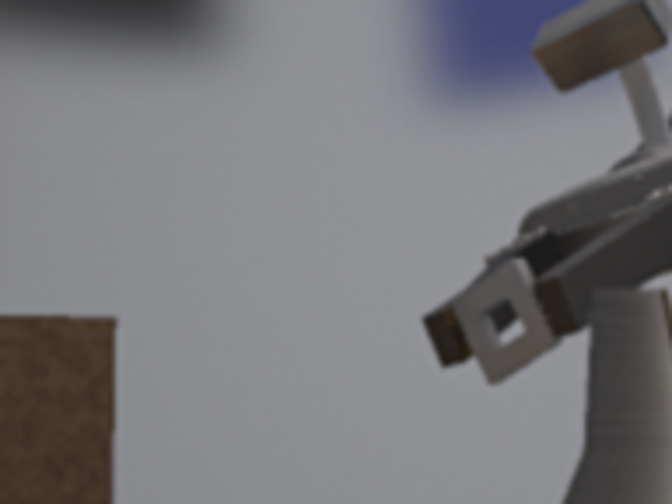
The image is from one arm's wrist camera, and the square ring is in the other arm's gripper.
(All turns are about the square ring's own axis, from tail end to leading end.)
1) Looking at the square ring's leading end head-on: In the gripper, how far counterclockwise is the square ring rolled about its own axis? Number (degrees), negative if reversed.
15
